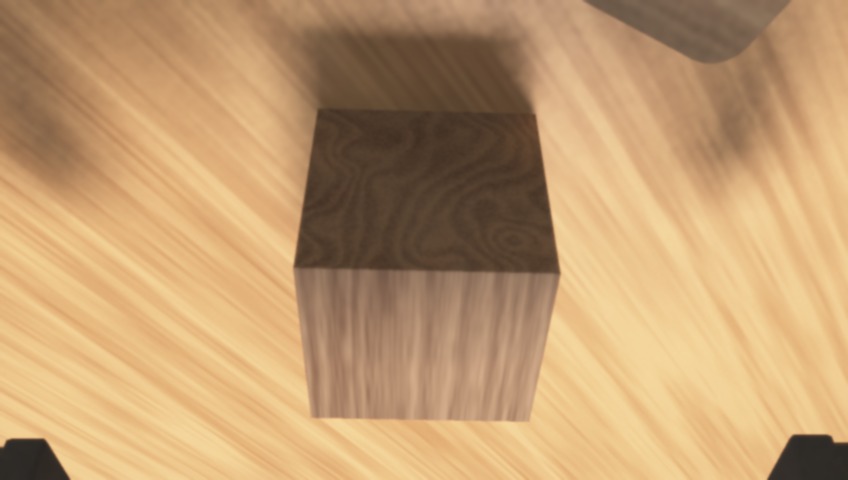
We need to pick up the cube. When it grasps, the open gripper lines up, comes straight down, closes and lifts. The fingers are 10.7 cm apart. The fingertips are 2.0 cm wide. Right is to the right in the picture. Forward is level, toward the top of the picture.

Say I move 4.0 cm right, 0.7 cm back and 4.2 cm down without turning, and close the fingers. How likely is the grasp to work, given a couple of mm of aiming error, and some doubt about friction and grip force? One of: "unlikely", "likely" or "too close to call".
unlikely

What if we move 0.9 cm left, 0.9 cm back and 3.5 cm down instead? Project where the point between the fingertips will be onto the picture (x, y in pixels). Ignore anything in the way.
(372, 335)
